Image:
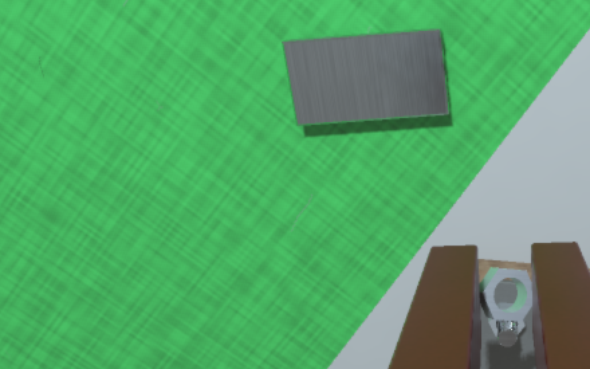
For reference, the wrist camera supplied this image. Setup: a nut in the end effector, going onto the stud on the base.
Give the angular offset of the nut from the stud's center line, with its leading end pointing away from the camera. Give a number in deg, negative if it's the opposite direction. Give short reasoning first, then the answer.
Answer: Leading end at x=501, y=293
10 mm back along its center line: x=519, y=297
If it were straight, that would be at x=501, y=315
The difference has a component of 15.6 px nearer to the camera
At about 4.98 px/mm, that's 15.6 / 4.98 = 3.1 mm
Its rear end leans asin(3.1 / 10) = 18° that way, so its leading end points further from the camera
Final answer: 18
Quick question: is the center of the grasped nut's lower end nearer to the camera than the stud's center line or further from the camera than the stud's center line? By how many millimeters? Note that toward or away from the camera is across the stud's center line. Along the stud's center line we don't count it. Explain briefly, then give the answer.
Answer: Leading end at x=501, y=293, stud at x=507, y=338
Gap along the axis ≈ 62.3 mm
Pushed straight on, it lands at x=499, y=197
Its miss has a component of 140.9 px nearer to the camera
Scale that way ≈ 3.3 px/mm
Offset = 140.9 / 3.3 = 42.7 mm
Final answer: nearer, 42.7 mm
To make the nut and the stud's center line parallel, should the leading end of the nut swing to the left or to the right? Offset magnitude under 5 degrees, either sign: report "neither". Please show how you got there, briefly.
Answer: Leading end at x=501, y=293
10 mm back along its center line: x=519, y=297
If it were straight, that would be at x=501, y=315
The difference has a component of 18.3 px to the right
At about 5.5 px/mm, that's 18.3 / 5.5 = 3.3 mm
Its rear end leans asin(3.3 / 10) = 19° that way, so its leading end points to the left
Final answer: right
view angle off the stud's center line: 28 degrees
